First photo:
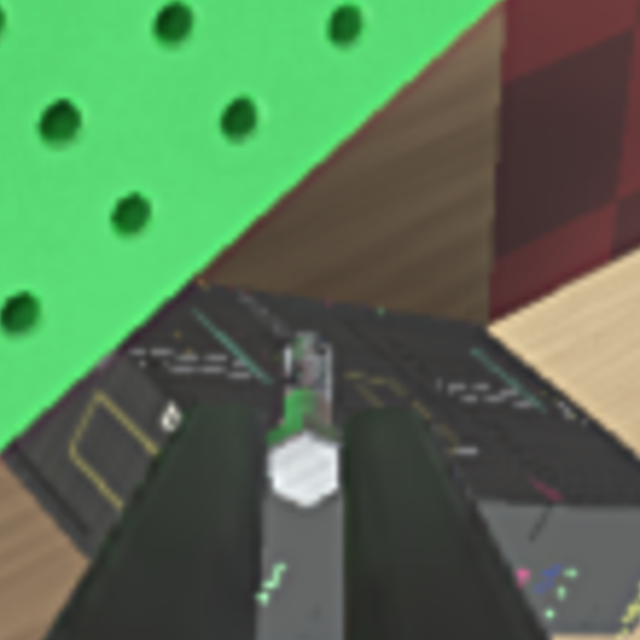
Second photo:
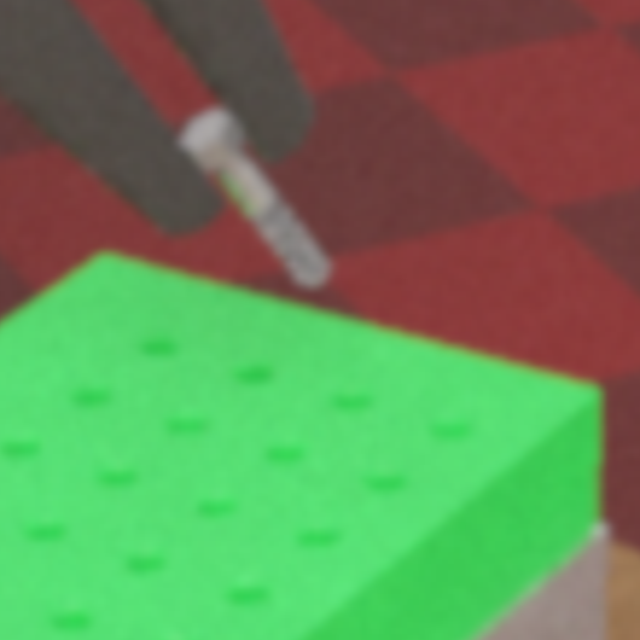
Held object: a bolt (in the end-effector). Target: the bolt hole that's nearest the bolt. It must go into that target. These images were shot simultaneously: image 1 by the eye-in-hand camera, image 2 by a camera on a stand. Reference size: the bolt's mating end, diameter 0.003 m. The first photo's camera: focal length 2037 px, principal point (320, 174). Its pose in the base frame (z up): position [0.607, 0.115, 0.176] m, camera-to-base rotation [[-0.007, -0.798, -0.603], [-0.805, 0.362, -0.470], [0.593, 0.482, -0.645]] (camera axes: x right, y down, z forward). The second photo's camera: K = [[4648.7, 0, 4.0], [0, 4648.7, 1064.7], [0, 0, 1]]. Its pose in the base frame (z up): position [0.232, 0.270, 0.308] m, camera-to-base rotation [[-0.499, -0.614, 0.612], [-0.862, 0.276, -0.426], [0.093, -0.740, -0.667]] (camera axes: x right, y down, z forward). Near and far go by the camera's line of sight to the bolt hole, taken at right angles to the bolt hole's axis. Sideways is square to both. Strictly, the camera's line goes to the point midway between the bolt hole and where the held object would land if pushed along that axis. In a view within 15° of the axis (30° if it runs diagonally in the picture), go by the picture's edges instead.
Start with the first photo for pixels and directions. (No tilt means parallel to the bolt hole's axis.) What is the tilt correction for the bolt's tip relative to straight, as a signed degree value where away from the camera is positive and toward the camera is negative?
-28°
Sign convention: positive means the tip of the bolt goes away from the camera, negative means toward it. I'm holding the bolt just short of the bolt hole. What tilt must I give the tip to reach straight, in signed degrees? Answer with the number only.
-28
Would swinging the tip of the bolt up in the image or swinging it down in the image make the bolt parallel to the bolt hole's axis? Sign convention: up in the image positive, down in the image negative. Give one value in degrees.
-18
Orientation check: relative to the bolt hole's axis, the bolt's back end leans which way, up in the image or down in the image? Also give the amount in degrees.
Down, 18 degrees
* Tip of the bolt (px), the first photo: (307, 351)
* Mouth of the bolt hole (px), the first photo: (134, 216)
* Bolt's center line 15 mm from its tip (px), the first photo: (305, 448)
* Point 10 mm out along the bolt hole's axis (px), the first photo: (194, 267)
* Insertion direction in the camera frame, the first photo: [-0.53, -0.38, 0.76]
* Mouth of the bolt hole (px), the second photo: (317, 535)
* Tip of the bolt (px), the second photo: (316, 274)
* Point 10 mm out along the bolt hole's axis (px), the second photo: (316, 438)
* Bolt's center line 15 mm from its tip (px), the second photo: (223, 153)
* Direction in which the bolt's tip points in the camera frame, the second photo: [0.57, 0.60, 0.56]
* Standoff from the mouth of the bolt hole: 25.8 mm
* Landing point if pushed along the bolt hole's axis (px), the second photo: (318, 531)
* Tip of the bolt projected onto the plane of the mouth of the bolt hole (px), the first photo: (138, 208)
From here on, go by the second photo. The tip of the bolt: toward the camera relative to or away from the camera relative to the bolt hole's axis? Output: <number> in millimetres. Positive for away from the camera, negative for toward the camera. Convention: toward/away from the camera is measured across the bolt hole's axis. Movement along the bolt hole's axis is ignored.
+0.7
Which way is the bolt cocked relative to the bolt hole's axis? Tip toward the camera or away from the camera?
Away
